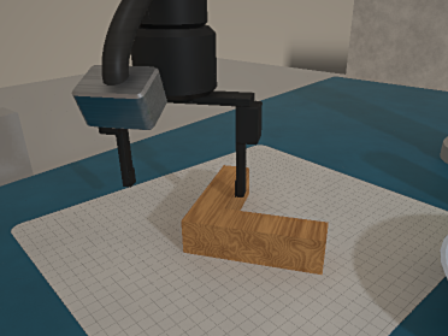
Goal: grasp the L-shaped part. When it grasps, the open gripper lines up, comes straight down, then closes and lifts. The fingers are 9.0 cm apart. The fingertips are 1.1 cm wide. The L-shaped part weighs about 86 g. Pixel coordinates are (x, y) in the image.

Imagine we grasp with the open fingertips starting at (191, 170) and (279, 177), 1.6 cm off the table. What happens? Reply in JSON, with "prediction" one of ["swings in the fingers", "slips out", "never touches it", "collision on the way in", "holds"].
{"prediction": "never touches it"}
